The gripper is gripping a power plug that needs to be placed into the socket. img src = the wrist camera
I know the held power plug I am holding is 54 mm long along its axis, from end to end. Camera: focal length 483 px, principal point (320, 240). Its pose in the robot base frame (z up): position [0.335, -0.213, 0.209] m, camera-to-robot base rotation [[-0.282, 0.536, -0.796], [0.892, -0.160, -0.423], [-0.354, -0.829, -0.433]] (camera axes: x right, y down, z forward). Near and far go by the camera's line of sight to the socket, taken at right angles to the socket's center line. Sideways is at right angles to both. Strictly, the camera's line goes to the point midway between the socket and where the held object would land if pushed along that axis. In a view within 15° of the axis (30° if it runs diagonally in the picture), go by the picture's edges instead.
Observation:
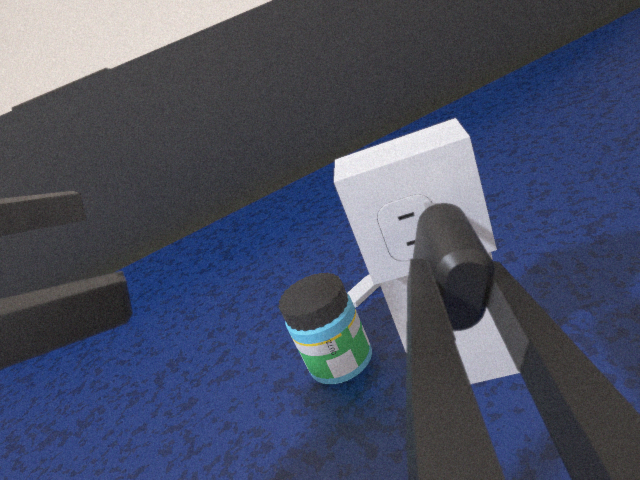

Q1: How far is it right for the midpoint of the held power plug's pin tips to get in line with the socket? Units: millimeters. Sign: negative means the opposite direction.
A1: -8.5

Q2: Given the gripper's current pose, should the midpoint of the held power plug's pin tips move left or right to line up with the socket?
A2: left

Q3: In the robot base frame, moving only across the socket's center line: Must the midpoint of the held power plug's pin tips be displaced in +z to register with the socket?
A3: no

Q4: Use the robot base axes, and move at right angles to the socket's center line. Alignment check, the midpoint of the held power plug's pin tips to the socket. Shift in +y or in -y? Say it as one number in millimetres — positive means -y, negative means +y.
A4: 8.3

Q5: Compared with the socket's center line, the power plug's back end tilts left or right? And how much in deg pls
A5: 1.8 degrees right

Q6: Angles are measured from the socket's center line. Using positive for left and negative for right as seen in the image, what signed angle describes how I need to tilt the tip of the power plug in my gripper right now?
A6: -1.8°

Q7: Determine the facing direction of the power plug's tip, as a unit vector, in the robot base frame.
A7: [-0.96, -0.28, -0.01]

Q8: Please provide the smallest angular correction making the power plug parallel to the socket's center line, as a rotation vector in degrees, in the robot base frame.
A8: [0, 0, -2]

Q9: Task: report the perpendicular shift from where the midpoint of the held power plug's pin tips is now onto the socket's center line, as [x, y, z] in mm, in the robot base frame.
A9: [2.2, -8.3, -5.3]

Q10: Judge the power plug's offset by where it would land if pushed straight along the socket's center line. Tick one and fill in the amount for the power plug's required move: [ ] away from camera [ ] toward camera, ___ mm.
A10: Away from camera, 5.4 mm

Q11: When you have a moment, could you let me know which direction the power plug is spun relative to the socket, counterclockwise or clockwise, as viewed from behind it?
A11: Clockwise

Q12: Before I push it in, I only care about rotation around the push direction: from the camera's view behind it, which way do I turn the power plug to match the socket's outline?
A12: Counterclockwise
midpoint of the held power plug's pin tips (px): (429, 218)
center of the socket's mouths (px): (410, 229)
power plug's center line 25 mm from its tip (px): (442, 249)
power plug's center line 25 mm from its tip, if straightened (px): (440, 250)
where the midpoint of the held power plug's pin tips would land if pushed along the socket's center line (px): (427, 212)
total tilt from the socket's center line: 1.9 degrees
